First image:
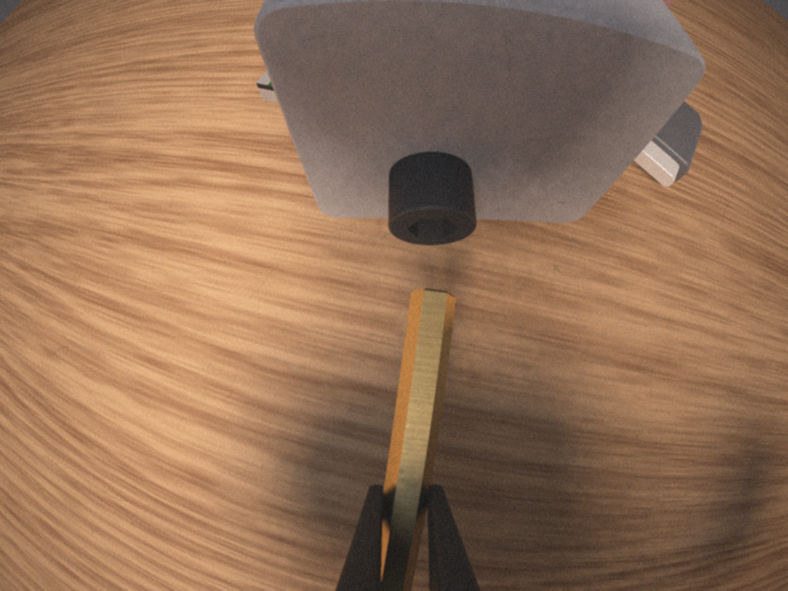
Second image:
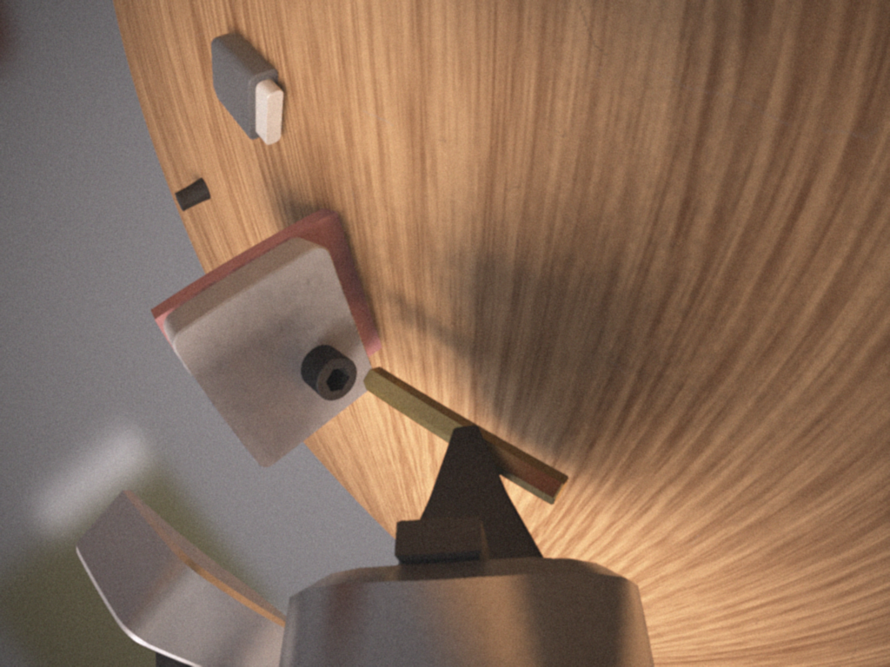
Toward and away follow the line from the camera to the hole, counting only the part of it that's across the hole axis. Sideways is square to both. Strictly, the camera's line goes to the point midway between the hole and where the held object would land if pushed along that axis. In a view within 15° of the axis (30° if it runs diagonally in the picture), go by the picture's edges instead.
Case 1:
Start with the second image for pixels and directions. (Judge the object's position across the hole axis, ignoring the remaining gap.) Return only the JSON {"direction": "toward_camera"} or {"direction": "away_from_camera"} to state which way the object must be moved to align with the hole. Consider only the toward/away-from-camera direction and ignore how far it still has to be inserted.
{"direction": "toward_camera"}

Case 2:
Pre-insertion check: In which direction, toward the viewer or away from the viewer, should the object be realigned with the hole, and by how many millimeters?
Toward the viewer, 2 mm

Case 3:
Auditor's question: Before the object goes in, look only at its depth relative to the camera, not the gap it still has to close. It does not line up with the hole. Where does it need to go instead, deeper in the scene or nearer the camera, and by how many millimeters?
Nearer the camera, 2 mm

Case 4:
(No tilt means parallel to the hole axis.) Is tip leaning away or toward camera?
toward

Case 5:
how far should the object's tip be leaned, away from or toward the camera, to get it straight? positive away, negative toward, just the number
+8.8°

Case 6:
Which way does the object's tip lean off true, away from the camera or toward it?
Toward

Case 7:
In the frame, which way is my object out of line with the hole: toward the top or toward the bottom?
top

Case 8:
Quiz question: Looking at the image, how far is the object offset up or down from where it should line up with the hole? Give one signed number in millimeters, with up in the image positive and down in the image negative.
+7 mm

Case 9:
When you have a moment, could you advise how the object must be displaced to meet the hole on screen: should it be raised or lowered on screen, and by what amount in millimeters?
Lowered, 7 mm
